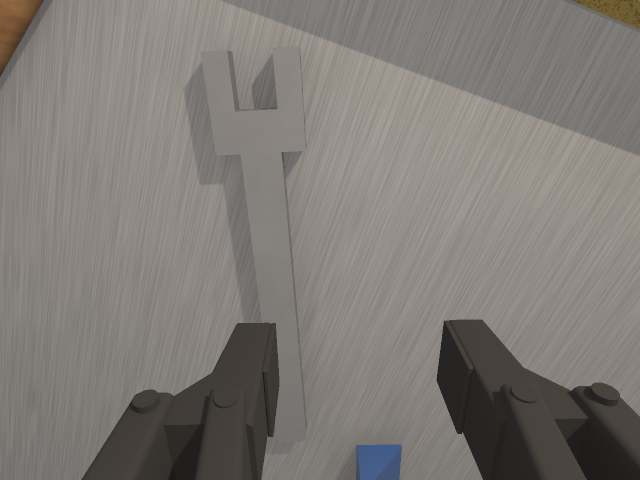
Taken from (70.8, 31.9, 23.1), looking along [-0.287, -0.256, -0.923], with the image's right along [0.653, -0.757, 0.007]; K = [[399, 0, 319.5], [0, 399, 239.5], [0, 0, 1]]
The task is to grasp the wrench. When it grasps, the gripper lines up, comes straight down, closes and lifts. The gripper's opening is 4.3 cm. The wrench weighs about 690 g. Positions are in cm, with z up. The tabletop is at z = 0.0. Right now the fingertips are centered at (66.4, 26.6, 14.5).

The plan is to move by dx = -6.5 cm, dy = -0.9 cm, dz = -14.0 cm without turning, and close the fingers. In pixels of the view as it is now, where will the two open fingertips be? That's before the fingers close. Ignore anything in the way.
(245, 281) and (312, 280)

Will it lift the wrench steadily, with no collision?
Yes

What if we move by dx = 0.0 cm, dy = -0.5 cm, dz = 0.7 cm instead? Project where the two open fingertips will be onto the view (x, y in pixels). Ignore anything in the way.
(292, 381) and (462, 378)

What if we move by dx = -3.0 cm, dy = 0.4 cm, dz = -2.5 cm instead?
(221, 355) and (347, 353)
